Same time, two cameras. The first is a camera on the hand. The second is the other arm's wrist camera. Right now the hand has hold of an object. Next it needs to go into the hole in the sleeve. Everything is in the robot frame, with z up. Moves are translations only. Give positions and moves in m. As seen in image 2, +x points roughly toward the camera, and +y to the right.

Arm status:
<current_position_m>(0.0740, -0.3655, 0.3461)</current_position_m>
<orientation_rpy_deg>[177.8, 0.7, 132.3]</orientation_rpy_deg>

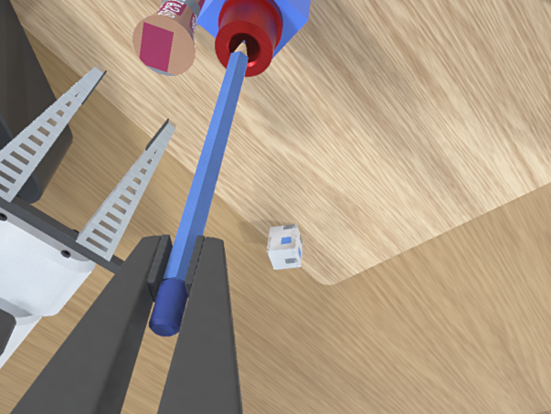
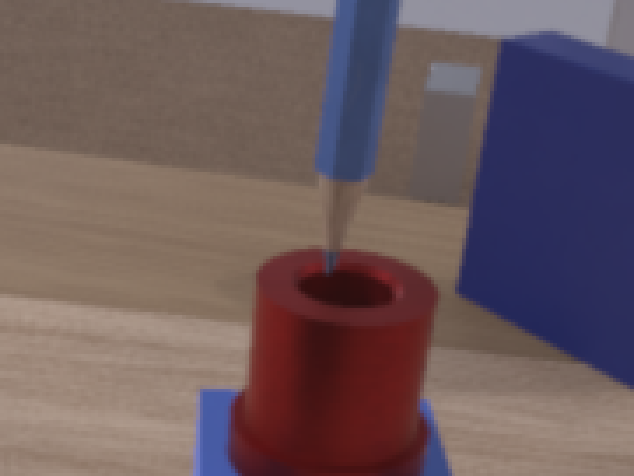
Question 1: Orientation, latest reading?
[177.8, 0.7, 132.3]
